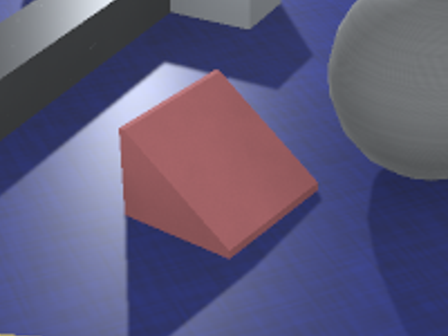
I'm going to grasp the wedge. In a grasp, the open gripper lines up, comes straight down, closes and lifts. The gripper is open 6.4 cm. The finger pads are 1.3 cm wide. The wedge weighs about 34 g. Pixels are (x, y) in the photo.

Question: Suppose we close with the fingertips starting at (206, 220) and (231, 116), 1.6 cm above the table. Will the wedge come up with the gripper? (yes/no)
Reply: no
